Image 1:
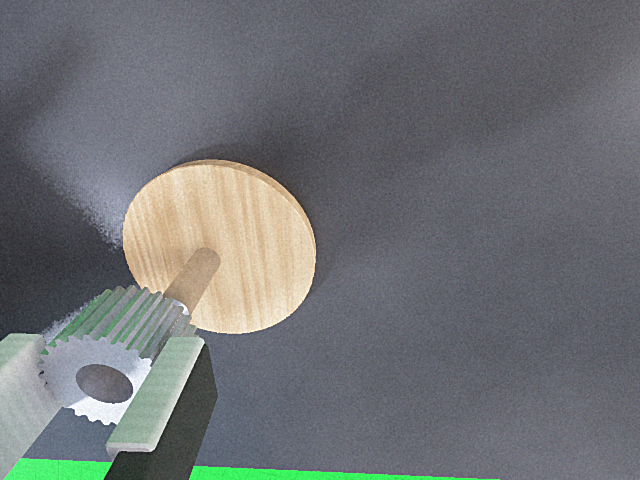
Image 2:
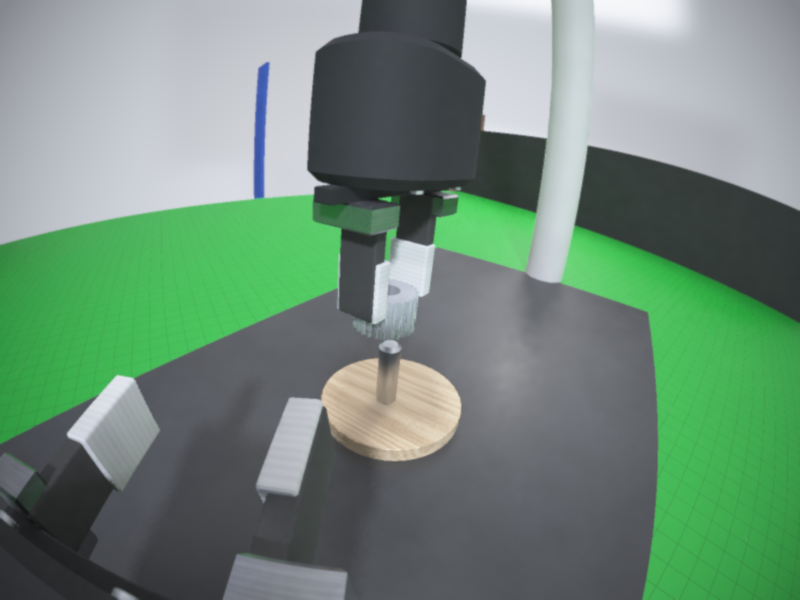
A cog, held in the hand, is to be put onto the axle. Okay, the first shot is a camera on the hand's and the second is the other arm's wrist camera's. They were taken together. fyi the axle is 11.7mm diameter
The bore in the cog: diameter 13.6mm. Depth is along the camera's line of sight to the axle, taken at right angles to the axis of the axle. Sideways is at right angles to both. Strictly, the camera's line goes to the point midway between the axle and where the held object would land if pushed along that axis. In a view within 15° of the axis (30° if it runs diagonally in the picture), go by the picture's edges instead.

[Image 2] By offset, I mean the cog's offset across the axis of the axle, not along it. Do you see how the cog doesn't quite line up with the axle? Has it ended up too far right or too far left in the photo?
It's ended up too far left.
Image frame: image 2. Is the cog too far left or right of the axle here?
left
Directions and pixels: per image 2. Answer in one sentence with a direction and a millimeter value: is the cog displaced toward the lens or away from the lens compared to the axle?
It is displaced 0.8 mm away from the lens.
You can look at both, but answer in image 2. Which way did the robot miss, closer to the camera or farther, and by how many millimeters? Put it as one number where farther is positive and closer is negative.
+0.8 mm
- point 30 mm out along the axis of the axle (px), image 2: (395, 290)
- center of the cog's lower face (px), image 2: (383, 324)
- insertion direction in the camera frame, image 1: [0.04, -0.45, 0.89]
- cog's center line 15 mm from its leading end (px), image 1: (114, 370)
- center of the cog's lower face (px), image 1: (144, 329)
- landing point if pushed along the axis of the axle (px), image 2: (382, 342)
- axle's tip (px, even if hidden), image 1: (168, 316)
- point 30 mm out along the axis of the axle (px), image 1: (115, 396)
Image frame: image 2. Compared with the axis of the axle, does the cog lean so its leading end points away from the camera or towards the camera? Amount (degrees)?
0°
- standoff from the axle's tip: 10.7 mm
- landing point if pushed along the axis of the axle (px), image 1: (161, 306)
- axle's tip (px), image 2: (390, 343)
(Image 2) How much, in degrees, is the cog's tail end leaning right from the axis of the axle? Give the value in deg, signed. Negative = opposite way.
0
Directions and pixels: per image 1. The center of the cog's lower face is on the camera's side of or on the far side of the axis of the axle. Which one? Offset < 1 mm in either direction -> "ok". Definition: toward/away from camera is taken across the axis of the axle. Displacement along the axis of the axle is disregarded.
camera's side
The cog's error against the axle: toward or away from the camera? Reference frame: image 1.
Toward
